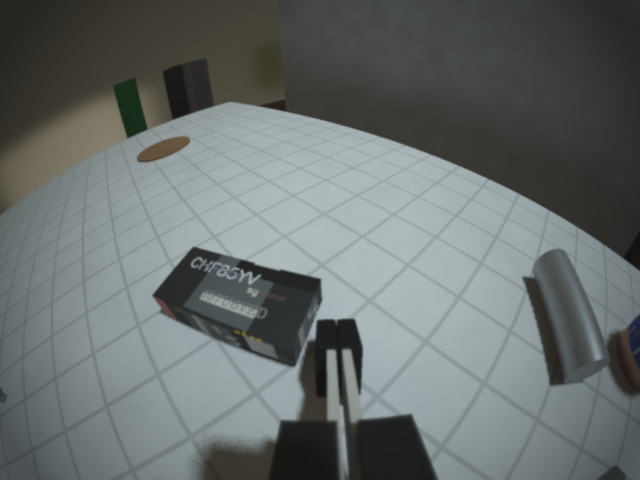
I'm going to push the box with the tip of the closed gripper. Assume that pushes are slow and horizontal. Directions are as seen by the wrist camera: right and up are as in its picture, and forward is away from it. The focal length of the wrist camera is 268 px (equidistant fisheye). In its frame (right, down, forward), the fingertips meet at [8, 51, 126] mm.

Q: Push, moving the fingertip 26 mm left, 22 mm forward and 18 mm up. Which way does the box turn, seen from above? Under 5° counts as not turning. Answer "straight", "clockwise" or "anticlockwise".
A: anticlockwise

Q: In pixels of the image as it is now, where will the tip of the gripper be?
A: [288, 297]
